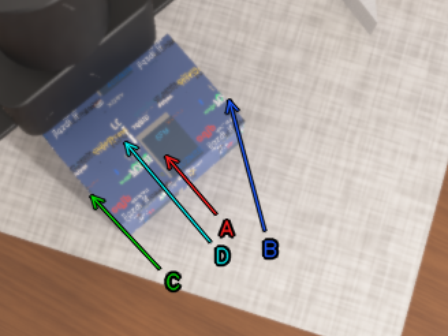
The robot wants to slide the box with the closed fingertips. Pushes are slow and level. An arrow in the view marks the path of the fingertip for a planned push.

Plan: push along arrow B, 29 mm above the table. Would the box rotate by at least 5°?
Yes

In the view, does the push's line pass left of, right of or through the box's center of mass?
Right of it

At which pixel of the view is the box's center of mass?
(146, 139)

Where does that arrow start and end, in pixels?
From (264, 230) to (229, 101)
